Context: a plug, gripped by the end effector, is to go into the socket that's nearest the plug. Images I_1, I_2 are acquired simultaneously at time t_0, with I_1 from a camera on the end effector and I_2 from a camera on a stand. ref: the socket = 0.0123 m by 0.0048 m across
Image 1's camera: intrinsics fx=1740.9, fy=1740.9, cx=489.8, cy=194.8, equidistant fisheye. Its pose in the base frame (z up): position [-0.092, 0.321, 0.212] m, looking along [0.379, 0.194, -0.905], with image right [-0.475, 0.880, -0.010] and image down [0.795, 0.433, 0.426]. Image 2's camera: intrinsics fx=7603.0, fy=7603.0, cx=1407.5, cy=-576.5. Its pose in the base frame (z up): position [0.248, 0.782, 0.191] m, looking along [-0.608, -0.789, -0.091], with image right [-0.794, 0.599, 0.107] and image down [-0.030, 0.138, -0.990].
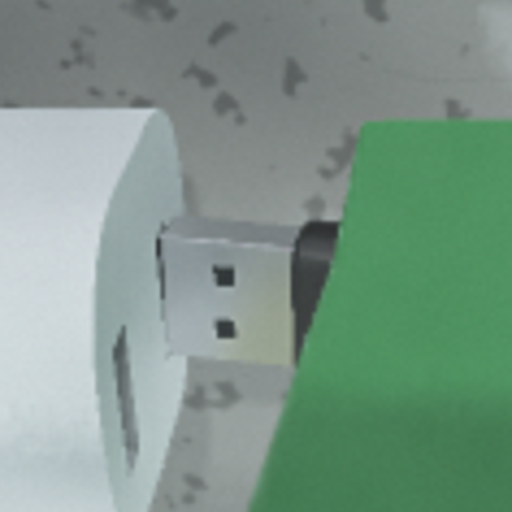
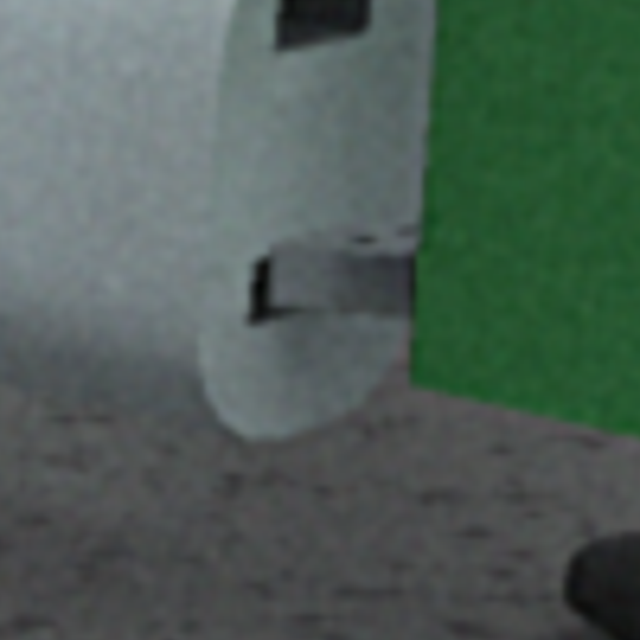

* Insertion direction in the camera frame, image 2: [-0.91, -0.13, 0.40]
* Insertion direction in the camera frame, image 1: [-1.00, 0.00, 0.01]
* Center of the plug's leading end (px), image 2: (318,261)
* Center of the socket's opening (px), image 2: (298,280)
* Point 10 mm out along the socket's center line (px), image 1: (275,291)
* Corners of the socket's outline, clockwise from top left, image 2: (253,259), (349,234), (343,301), (246,327)
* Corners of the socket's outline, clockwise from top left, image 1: (165,218), (177,336), (168,362), (155,241)
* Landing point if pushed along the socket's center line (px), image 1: (162,284)
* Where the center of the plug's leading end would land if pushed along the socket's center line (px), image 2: (310,260)
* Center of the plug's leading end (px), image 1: (169,284)

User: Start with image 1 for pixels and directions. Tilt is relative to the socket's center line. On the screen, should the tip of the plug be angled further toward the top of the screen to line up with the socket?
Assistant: No

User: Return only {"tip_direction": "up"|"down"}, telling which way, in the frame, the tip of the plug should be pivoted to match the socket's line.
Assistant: {"tip_direction": "down"}

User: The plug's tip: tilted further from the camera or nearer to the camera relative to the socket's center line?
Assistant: Further

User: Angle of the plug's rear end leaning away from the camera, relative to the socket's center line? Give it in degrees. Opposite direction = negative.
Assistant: -4

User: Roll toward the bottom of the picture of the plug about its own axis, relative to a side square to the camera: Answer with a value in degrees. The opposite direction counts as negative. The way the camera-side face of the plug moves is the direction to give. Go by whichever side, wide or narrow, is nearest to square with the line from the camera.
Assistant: 29
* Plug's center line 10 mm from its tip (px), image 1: (278,295)
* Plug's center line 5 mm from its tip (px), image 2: (378,267)
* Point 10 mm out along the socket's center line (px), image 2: (421,307)
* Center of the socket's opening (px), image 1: (166,290)

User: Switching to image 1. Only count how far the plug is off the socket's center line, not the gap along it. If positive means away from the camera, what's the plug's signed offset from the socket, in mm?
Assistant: -1.8 mm

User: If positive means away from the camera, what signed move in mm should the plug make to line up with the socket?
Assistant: +1.8 mm

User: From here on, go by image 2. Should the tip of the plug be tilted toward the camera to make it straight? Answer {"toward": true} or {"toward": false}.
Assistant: {"toward": true}

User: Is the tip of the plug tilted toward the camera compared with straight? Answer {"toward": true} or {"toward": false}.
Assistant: {"toward": false}

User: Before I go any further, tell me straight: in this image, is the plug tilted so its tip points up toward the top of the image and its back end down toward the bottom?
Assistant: No

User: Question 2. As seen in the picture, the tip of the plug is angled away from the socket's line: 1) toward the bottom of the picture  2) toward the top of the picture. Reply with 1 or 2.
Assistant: 1
